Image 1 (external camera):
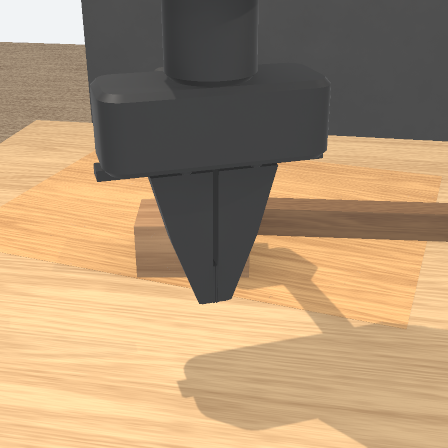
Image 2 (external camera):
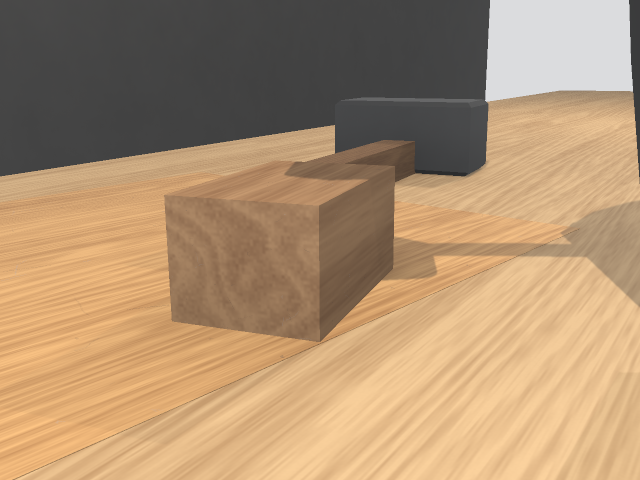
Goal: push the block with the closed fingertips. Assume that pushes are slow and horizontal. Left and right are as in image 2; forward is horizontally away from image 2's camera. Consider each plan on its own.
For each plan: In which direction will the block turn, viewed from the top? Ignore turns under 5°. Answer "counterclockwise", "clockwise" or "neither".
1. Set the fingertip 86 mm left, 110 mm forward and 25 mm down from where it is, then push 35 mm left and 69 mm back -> counterclockwise
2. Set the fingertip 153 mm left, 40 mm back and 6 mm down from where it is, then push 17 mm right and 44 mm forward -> clockwise
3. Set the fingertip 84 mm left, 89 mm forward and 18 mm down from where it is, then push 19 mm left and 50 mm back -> neither
